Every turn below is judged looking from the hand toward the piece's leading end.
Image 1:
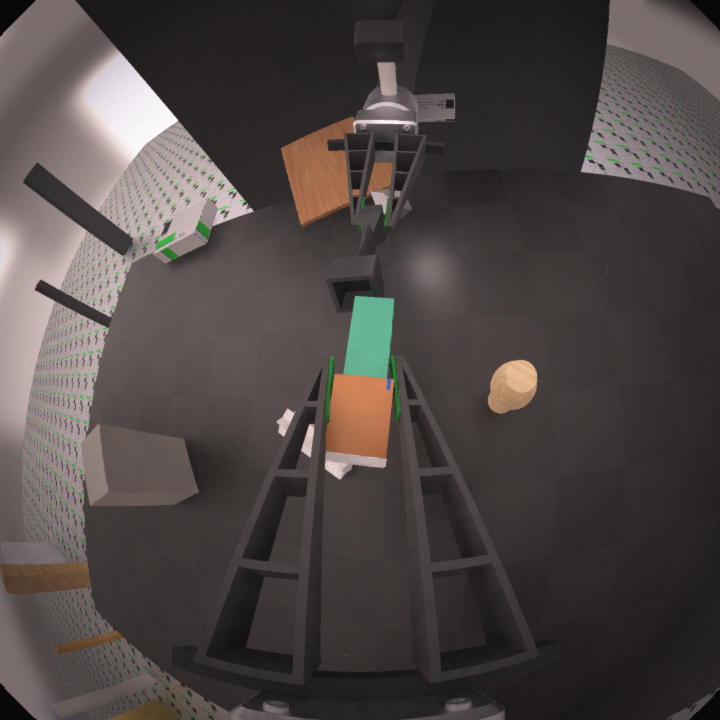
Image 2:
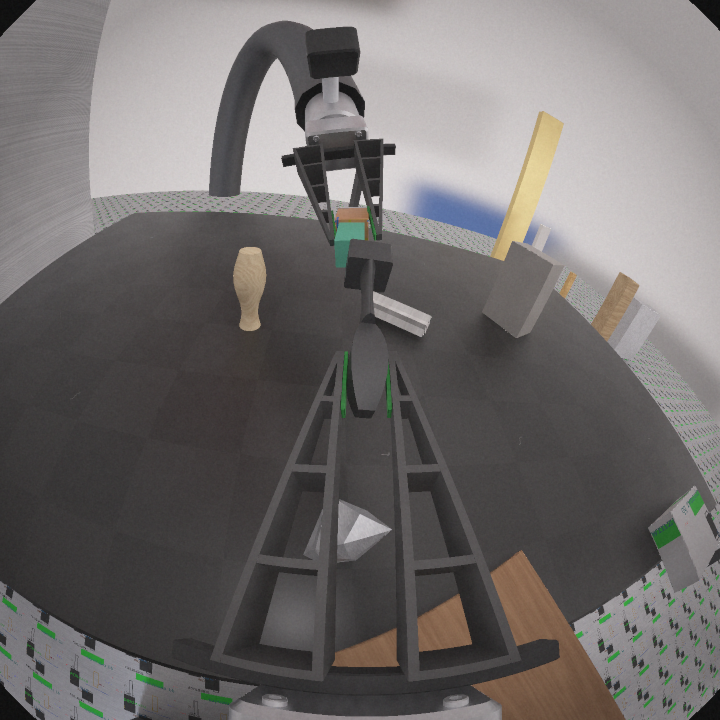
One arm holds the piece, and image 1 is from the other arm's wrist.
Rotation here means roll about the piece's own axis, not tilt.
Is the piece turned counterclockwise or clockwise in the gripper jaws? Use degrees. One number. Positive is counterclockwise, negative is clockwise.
-10
